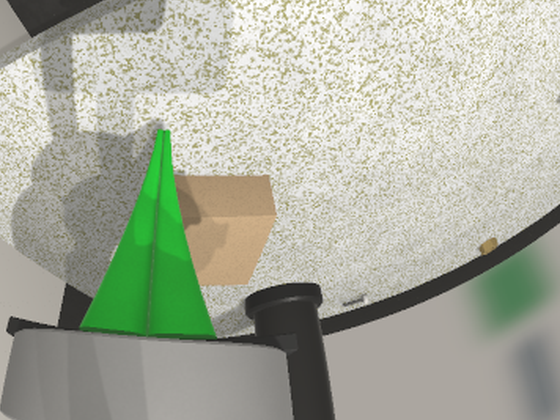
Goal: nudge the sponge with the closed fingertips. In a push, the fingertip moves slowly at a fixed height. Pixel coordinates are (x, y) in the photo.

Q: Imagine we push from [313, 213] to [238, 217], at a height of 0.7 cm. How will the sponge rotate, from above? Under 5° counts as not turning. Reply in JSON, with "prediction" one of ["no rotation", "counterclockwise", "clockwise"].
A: {"prediction": "counterclockwise"}
